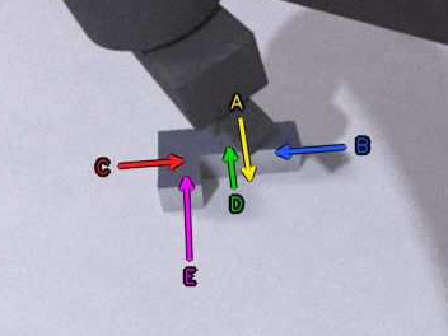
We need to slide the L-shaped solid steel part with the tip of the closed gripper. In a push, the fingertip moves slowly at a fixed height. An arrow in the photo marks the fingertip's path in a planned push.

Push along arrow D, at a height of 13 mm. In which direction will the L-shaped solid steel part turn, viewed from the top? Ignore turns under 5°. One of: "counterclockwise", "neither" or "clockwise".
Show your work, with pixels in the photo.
The push goes from [234, 187] to [229, 149].
In the photo, it goes mostly up.
The center of mass is at [219, 158].
The push's line passes right of the center of mass.
Pushing up, right of the center of mass, turns it counterclockwise.
Answer: counterclockwise
